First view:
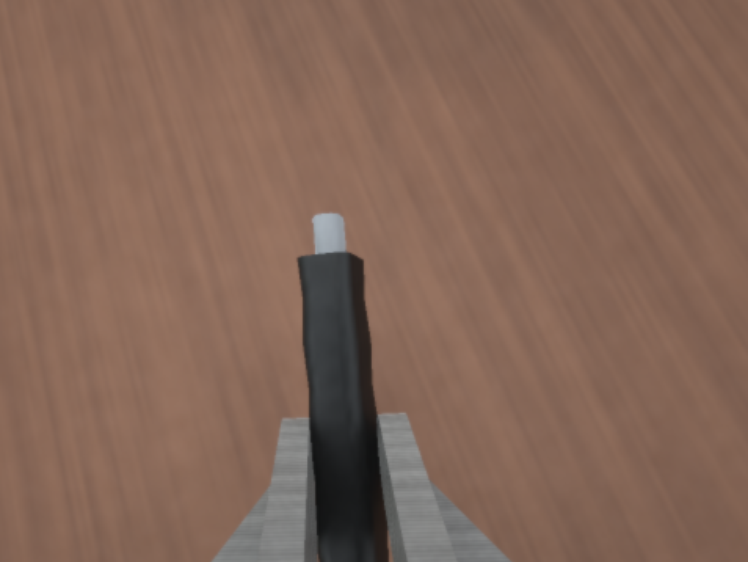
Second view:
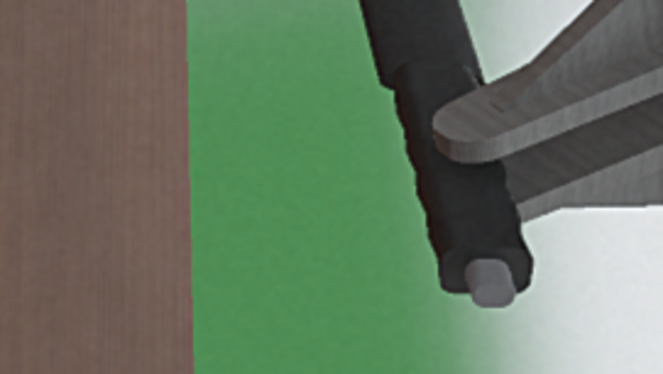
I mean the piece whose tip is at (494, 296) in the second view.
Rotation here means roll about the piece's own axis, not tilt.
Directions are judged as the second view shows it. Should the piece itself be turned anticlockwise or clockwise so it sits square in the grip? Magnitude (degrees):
Anticlockwise, 14.1°

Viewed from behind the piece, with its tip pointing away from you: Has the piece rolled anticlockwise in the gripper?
Yes
